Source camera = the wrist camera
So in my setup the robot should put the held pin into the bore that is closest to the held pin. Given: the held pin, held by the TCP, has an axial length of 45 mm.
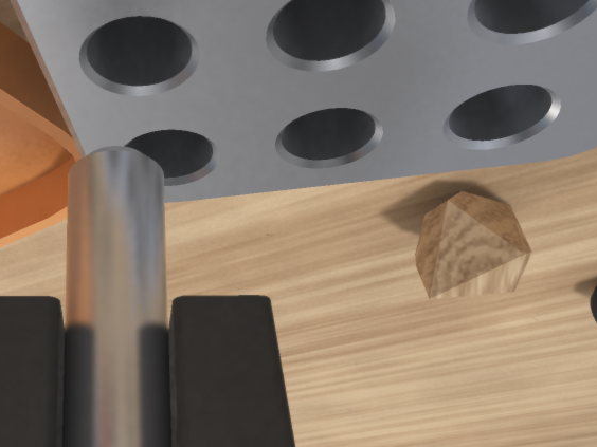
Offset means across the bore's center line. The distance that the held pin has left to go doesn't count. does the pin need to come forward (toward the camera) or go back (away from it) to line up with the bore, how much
forward, 5 mm
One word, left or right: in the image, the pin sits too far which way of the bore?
left
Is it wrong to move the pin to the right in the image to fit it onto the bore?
No
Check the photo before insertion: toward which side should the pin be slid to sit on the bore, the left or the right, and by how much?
The right, 3 mm
